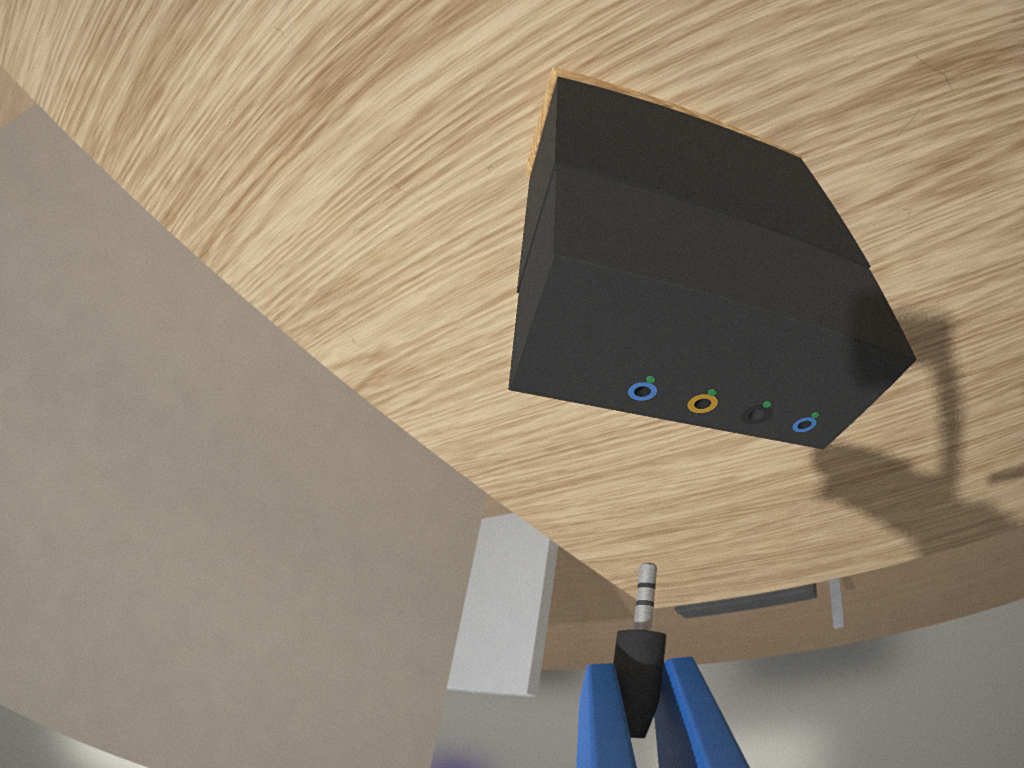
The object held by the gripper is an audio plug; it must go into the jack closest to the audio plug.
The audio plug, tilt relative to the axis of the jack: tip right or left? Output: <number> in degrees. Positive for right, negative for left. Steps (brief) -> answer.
Tip at (648, 564)
30 mm back along its center line: (631, 715)
If it were straight, that would be at (650, 715)
The difference has a component of 18.6 px left
At about 5.54 px/mm, that's 18.6 / 5.54 = 3.4 mm
Its back end leans asin(3.4 / 30) = 7° that way, so its tip points right
=> +7
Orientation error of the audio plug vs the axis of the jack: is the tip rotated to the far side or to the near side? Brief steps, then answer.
If it were straight, the audio plug would be seen about 70° from end-on
It's seen about 75° from end-on
Its back end leans 75 - 70 = 5° to the far side, so its tip points to the near side
=> near side
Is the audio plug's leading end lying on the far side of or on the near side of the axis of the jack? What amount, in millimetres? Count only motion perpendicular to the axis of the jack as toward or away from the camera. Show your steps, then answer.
Tip at (648, 564), jack at (642, 391)
Gap along the axis ≈ 40.0 mm
Pushed straight in, it lands at (639, 401)
Its miss has a component of 10.1 px to the far side
Scale that way ≈ 2.61 px/mm
Offset = 10.1 / 2.61 = 3.9 mm
=> 3.9 mm to the far side
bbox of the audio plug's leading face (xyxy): [642, 562, 654, 565]
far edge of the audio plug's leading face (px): (648, 565)
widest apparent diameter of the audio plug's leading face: 12 px
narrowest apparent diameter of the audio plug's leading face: 3 px
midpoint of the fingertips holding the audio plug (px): (633, 677)
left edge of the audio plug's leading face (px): (642, 563)
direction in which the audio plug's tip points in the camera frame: [0.17, -0.83, 0.53]
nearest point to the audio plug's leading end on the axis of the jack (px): (653, 556)
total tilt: 8 degrees
